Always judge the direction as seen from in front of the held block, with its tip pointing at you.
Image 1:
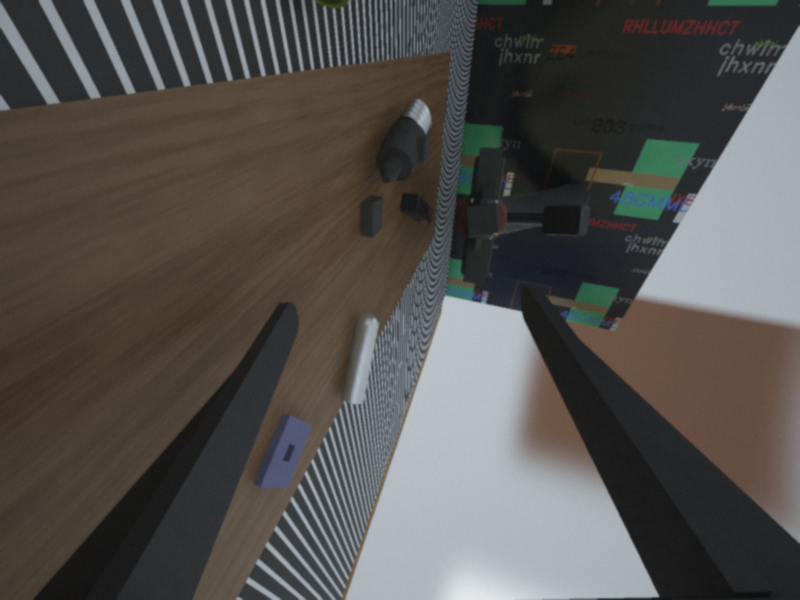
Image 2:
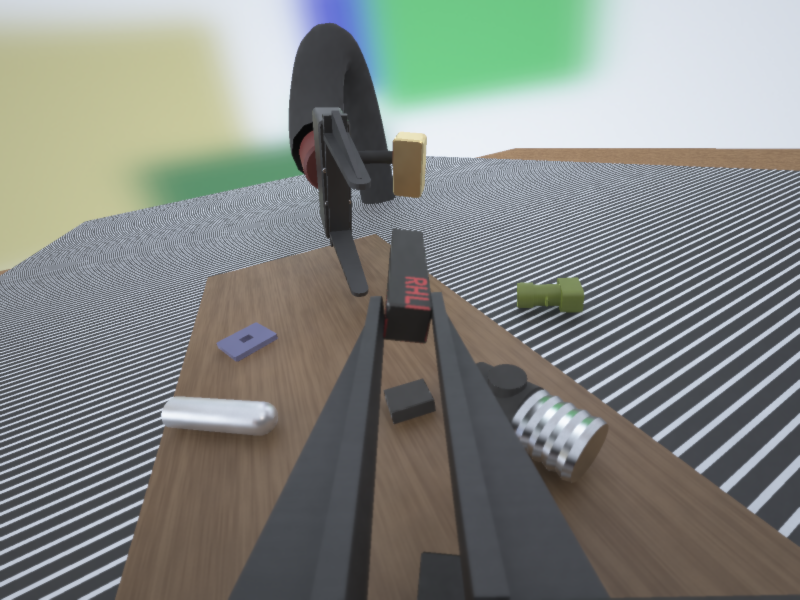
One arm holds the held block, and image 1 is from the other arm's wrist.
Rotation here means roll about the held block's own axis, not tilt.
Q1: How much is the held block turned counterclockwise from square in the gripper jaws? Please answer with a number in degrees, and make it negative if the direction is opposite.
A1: 12
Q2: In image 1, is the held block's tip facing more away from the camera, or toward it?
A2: Toward
